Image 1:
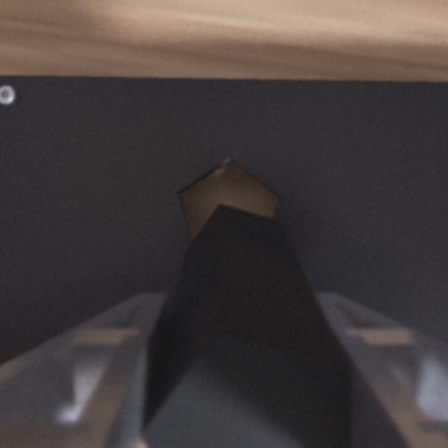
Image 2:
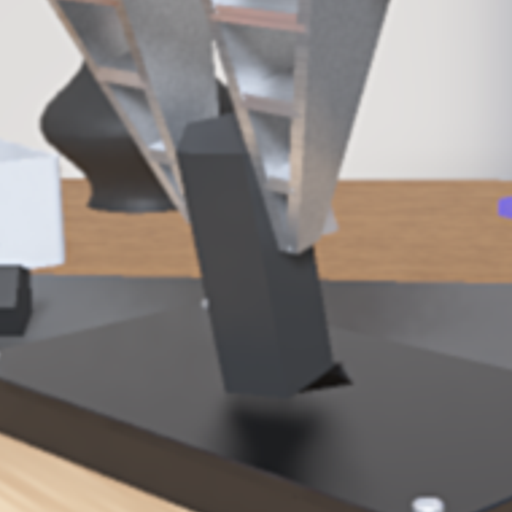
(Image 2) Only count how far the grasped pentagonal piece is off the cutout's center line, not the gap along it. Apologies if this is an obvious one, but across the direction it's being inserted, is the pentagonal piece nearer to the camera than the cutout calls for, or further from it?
nearer

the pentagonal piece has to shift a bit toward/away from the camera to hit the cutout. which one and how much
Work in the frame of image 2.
away, 7 mm

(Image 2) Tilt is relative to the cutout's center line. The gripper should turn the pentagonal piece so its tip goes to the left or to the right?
So the tip goes to the left.

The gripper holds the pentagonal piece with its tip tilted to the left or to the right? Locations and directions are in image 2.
The tip is tilted to the right.

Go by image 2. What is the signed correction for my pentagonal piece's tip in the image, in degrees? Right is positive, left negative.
-8°

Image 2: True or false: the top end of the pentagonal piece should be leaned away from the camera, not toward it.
True

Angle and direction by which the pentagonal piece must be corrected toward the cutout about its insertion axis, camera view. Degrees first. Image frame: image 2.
21° clockwise

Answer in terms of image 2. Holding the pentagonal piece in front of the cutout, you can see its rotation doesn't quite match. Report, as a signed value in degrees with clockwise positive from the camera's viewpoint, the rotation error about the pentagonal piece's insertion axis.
-21 degrees

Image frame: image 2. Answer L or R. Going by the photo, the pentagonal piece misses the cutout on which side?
L

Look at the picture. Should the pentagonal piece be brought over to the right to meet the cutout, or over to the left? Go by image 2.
right

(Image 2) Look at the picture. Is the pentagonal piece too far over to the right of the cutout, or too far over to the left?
left
